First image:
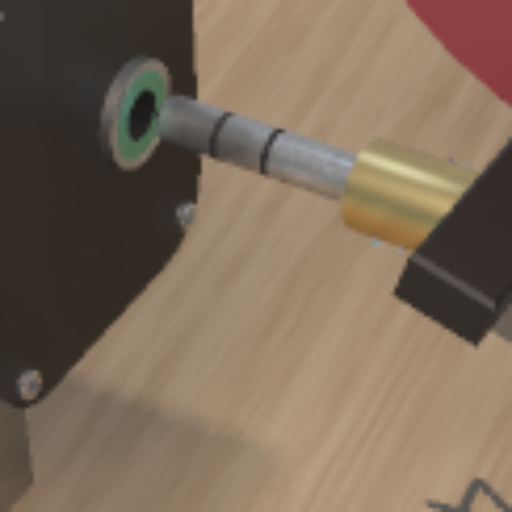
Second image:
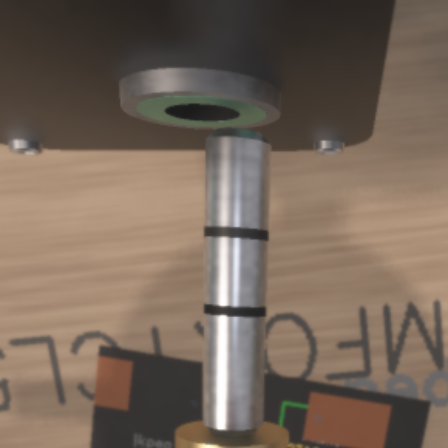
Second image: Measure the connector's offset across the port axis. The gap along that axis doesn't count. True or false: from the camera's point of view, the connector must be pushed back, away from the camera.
False
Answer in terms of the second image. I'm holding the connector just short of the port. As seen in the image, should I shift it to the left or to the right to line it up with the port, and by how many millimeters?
To the left, 3.3 mm
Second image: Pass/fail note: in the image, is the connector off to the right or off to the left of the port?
Off to the right
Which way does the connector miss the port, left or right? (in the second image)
right
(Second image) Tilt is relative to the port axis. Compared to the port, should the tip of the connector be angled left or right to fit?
Left.
